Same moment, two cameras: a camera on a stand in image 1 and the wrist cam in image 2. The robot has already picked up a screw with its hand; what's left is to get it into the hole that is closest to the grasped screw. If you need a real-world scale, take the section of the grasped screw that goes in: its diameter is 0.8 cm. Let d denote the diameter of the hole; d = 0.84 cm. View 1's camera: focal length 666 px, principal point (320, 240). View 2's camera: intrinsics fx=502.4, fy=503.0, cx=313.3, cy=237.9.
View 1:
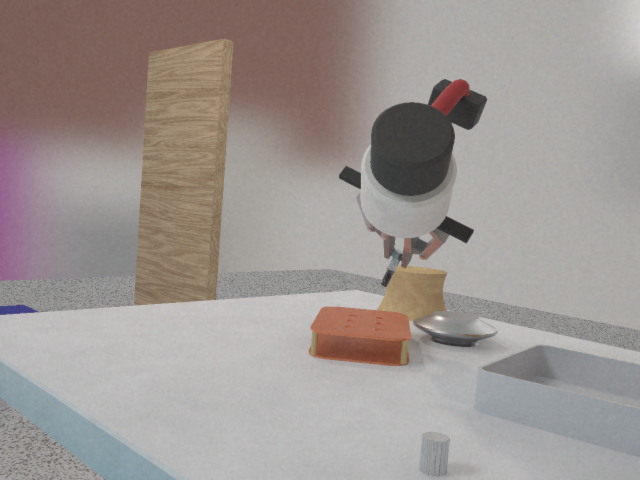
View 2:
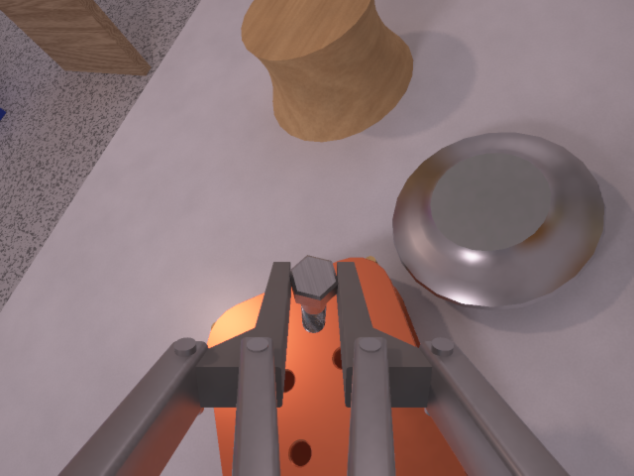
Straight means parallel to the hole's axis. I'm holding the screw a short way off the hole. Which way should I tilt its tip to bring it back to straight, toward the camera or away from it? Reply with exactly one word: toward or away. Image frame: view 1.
toward
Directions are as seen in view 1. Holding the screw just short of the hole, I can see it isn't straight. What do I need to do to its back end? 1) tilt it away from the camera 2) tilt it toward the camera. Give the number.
1
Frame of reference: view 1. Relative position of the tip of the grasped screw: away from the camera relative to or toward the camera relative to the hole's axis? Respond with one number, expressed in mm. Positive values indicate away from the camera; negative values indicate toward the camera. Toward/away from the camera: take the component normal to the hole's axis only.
3.9
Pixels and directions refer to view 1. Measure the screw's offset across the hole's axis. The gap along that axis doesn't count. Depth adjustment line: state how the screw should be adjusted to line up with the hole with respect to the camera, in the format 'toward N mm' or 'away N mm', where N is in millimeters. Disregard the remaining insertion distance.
toward 3.9 mm
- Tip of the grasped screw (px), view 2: (313, 322)
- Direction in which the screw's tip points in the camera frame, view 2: [0.00, 0.49, 0.87]
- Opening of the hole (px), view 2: (343, 357)
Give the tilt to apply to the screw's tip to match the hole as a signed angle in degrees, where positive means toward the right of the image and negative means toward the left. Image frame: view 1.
+21°
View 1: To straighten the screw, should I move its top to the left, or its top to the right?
Top to the left
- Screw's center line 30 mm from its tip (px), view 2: (313, 286)
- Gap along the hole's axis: 30.3 mm
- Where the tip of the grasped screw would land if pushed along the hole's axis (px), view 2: (342, 347)
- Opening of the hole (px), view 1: (379, 317)
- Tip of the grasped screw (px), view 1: (383, 285)
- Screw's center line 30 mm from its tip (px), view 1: (397, 257)
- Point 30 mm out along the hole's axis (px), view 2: (314, 334)
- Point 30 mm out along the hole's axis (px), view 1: (382, 286)
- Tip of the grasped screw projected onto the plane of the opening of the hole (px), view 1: (380, 317)
